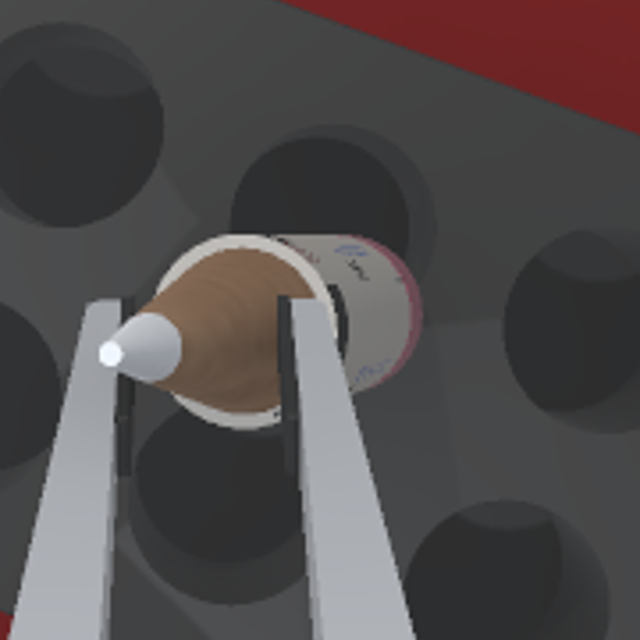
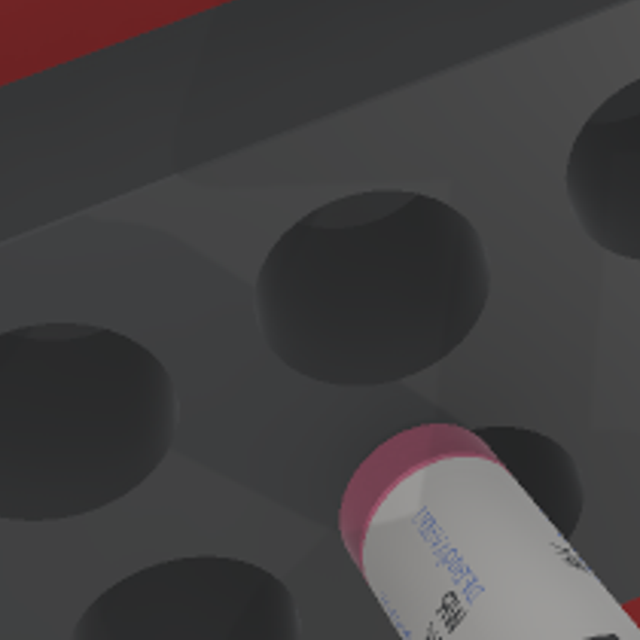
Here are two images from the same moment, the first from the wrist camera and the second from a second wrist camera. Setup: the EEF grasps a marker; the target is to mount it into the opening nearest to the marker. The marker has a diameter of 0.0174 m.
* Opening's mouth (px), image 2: [479, 513]
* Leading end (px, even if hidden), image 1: [346, 312]
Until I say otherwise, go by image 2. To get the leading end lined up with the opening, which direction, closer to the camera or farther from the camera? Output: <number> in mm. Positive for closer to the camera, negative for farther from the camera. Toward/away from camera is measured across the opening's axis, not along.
-7.7
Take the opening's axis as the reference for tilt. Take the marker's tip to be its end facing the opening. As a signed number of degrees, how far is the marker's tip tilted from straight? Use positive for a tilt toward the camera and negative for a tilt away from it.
-8°
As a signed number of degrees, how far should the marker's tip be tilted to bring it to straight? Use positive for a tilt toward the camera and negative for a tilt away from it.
+8°
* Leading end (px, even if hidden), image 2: [417, 496]
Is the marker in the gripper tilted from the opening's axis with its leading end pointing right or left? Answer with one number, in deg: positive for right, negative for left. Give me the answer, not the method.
-13
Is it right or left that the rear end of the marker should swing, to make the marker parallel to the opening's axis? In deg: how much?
13° left
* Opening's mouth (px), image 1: [333, 227]
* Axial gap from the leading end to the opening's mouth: 3.1 mm
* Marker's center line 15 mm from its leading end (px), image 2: [468, 566]
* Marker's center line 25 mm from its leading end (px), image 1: [298, 321]
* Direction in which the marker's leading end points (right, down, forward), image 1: [0.27, 0.03, 0.96]
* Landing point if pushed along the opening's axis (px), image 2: [413, 477]
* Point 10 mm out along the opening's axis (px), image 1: [339, 226]
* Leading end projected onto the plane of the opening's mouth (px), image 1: [344, 311]
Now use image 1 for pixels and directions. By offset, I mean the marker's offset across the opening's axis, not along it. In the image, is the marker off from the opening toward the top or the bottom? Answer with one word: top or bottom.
bottom
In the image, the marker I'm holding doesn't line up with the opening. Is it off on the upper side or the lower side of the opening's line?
lower
